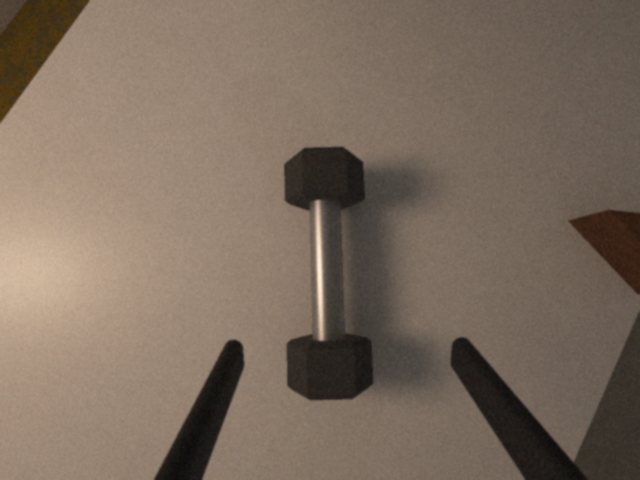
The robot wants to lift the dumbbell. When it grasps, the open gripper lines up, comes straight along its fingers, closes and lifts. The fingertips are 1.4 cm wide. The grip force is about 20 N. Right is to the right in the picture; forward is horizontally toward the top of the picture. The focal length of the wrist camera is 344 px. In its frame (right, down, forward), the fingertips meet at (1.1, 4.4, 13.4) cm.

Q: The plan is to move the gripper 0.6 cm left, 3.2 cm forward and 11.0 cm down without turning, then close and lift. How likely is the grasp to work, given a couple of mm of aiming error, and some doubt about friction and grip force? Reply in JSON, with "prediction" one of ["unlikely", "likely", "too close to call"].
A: {"prediction": "unlikely"}

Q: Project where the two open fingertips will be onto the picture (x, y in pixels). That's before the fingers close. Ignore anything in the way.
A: (271, 278) and (382, 277)

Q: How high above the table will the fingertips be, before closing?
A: 3.5 cm
